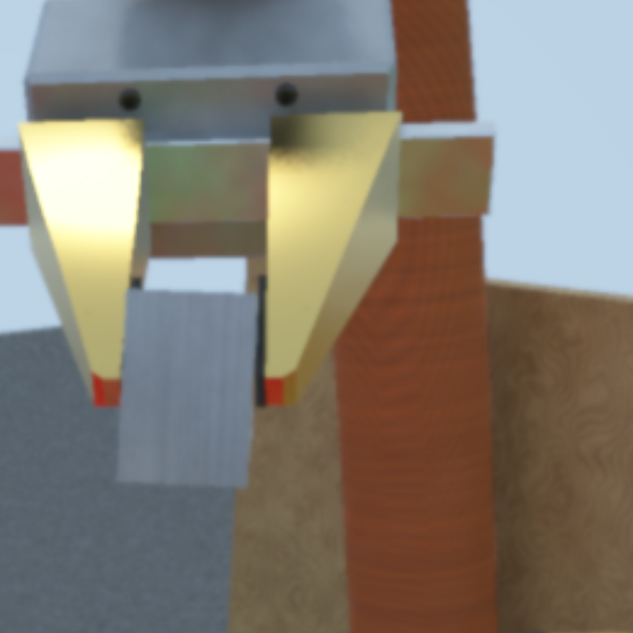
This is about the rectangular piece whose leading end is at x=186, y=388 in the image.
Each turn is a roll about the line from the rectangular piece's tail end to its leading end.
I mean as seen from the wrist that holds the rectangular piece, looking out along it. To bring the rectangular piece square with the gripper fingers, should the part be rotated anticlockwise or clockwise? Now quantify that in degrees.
Clockwise, 3 degrees
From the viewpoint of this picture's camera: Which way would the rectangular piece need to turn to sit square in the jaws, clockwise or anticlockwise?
Anticlockwise
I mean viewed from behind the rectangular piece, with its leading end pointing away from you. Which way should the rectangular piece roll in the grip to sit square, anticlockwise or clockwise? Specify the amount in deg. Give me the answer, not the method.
Clockwise, 3 degrees
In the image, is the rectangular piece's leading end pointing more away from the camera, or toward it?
Toward
